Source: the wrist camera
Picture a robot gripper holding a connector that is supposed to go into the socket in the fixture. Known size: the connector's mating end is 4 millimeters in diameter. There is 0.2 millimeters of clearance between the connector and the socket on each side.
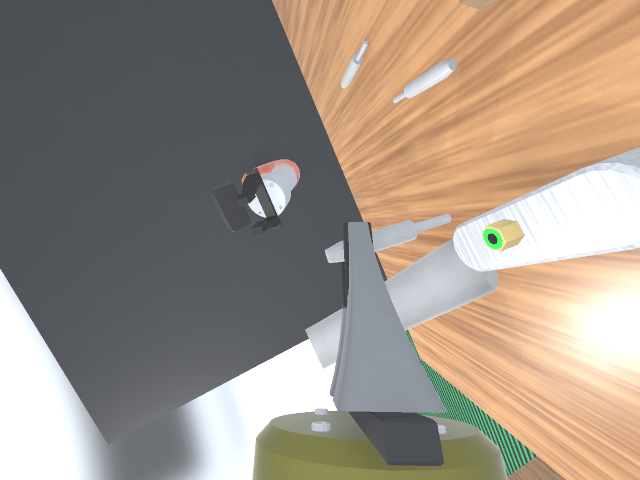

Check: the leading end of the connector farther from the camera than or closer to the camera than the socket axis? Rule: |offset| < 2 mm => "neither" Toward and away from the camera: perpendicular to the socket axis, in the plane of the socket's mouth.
farther

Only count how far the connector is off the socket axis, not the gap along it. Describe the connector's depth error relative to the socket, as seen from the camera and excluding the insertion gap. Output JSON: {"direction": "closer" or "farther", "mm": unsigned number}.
{"direction": "farther", "mm": 13.8}

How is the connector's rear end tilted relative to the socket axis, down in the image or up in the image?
up

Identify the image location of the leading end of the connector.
(449, 217)

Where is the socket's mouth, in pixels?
(492, 238)

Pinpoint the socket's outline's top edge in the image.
(489, 233)

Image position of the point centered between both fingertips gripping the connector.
(354, 235)

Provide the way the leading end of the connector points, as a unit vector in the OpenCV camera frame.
[0.95, -0.29, 0.11]

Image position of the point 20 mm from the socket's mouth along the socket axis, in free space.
(446, 256)

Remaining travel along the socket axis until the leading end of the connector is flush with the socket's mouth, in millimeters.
2.5 mm

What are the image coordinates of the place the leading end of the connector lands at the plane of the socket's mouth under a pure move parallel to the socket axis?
(454, 215)
